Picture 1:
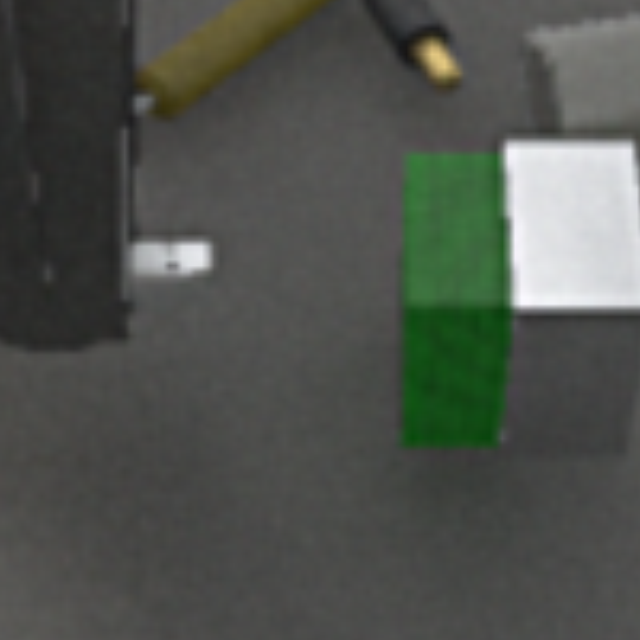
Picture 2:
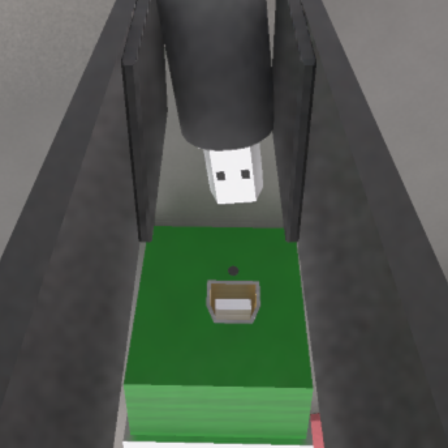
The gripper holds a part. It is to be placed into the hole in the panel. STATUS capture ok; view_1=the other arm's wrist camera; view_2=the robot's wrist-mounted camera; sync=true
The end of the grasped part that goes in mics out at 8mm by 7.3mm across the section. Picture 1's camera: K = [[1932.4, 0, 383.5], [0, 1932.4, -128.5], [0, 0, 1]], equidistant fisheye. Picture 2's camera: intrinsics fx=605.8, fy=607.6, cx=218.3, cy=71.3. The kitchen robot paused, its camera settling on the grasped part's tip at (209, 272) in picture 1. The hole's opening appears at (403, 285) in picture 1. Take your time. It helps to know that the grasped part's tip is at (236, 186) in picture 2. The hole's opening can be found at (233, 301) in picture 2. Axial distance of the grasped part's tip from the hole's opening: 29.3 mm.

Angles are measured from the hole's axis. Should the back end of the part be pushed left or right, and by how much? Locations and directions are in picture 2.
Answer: Right, 7°
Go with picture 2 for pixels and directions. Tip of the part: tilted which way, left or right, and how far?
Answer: 7° to the right
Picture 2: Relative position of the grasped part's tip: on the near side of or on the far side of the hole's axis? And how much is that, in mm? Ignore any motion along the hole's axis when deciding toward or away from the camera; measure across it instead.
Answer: near side, 1.8 mm
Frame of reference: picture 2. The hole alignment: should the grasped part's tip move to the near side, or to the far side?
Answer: far side
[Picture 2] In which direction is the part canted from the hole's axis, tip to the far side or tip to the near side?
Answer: far side
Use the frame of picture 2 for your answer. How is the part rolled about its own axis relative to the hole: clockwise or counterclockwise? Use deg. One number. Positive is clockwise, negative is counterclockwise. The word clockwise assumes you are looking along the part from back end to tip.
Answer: 0
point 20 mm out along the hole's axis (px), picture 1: (271, 282)
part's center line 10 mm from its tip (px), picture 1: (143, 274)
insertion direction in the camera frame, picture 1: [1.00, 0.02, 0.01]
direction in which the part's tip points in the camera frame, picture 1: [0.99, -0.03, 0.12]
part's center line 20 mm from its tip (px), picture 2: (222, 77)
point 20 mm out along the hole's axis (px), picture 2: (234, 221)
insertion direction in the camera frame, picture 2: [0.00, 0.85, 0.53]
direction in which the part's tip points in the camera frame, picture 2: [0.11, 0.83, 0.55]
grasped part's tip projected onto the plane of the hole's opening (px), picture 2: (234, 310)
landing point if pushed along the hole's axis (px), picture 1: (403, 276)
